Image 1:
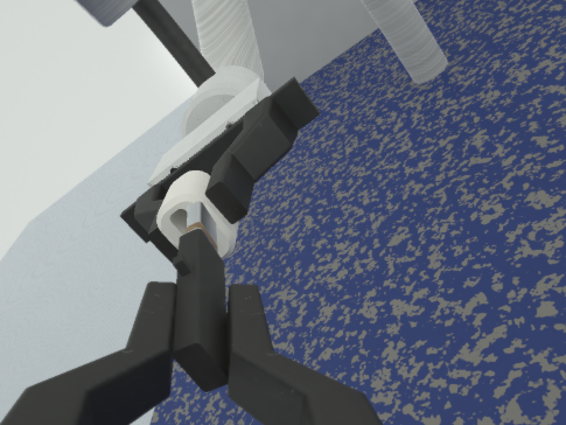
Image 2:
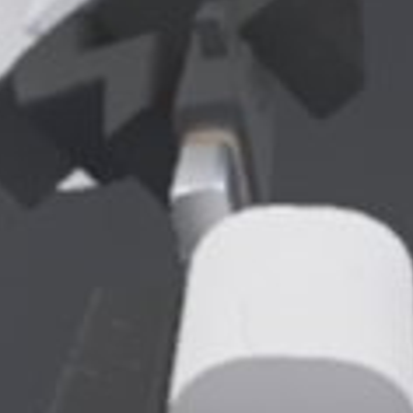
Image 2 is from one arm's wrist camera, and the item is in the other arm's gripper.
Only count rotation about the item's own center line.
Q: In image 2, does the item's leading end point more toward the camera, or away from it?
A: Toward
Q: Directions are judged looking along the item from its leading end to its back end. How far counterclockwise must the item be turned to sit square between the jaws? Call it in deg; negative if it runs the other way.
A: 31
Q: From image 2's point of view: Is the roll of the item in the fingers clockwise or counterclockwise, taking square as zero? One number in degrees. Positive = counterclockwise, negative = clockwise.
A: -31
